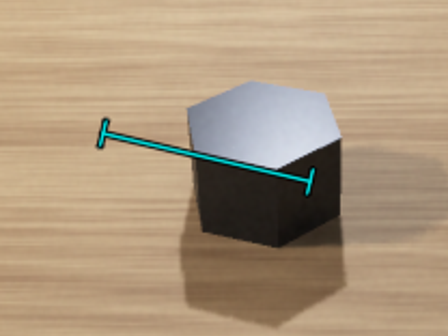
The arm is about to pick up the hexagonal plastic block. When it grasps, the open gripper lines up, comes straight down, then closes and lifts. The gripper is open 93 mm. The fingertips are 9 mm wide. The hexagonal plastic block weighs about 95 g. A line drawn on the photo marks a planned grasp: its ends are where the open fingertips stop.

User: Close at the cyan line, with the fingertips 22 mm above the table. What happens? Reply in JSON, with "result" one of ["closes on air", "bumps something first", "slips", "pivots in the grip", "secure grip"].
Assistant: {"result": "bumps something first"}
